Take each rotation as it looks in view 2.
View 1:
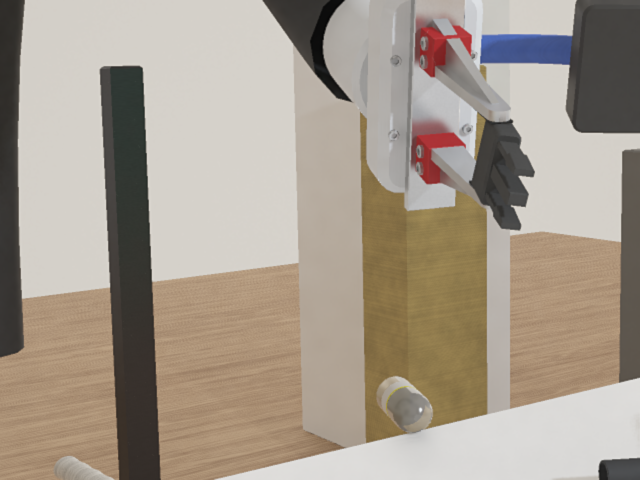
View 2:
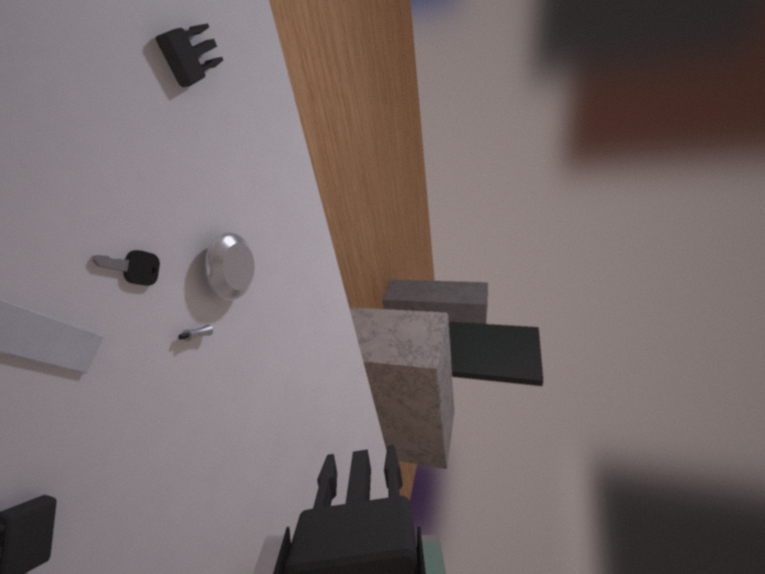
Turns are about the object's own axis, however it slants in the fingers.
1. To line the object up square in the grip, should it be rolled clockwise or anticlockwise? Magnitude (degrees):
clockwise, 9.1°

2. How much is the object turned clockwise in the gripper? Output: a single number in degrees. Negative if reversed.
-9.1

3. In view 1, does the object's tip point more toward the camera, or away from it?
toward
